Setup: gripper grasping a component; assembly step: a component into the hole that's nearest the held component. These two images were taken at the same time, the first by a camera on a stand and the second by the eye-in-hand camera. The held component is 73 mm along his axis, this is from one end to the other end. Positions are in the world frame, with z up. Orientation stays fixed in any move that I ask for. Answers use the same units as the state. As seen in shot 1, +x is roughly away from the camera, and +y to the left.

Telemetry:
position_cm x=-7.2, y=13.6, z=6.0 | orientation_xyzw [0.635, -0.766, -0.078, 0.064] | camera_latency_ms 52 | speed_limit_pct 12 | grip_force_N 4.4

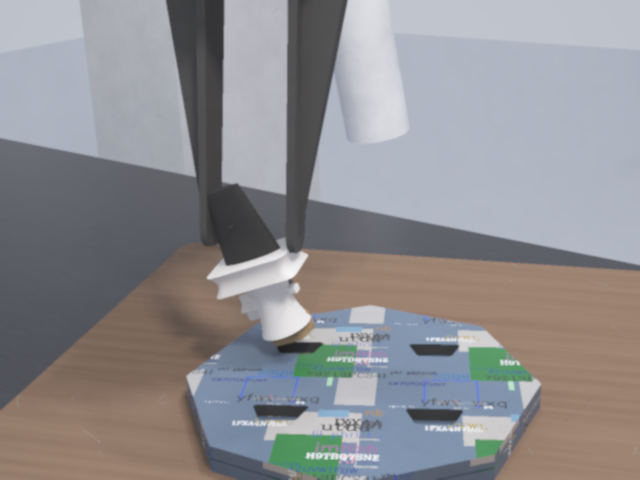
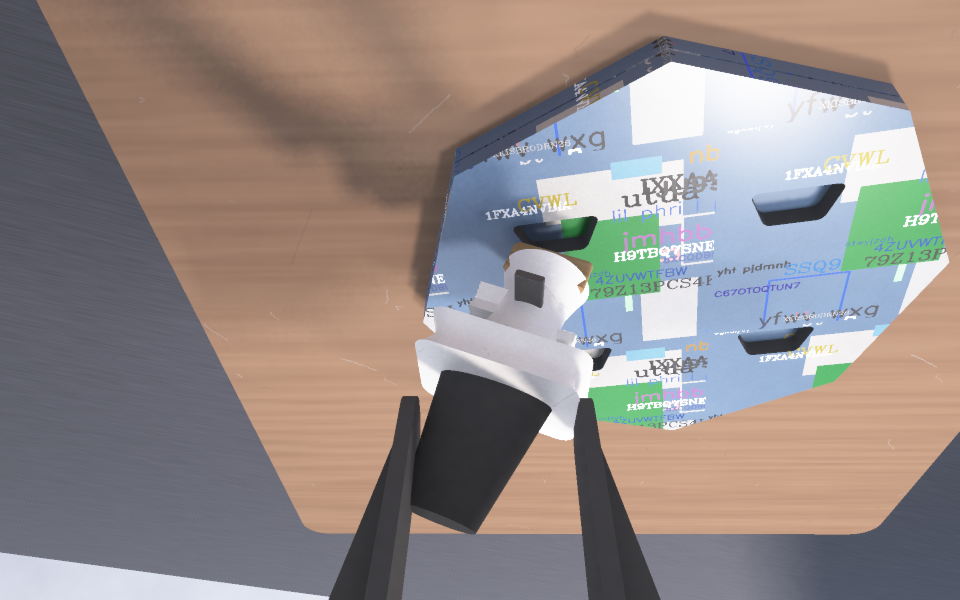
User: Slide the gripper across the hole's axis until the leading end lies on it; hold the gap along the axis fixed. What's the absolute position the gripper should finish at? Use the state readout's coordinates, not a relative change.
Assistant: x=-6.9, y=13.4, z=6.0

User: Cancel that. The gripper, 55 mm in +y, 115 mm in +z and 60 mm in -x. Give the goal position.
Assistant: x=-13.2, y=19.1, z=17.5

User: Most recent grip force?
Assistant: 4.4 N
